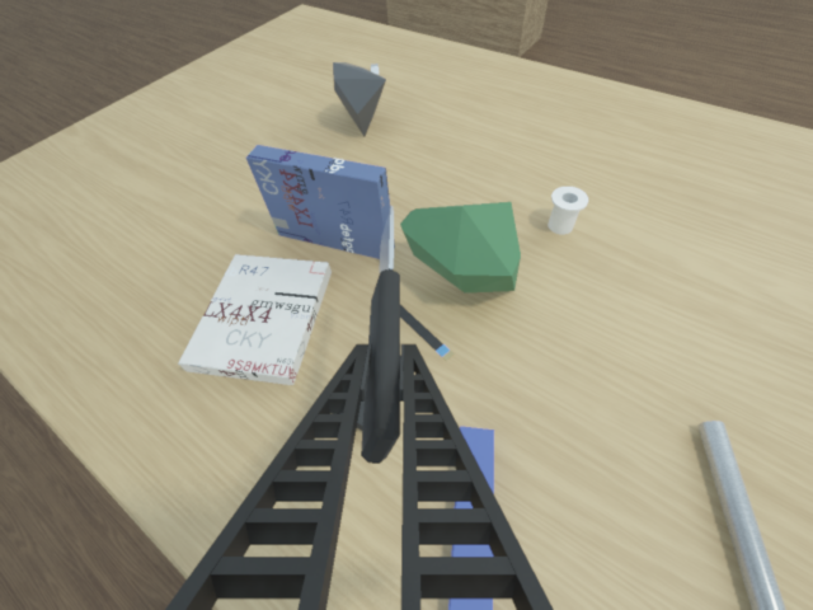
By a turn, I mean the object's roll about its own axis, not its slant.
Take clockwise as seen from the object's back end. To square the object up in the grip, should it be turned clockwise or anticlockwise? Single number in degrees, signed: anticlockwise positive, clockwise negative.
+16

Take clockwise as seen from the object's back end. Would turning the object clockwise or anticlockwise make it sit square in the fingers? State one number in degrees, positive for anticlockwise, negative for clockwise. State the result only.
+16

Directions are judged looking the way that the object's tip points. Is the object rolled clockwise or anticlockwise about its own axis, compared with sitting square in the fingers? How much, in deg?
16° clockwise
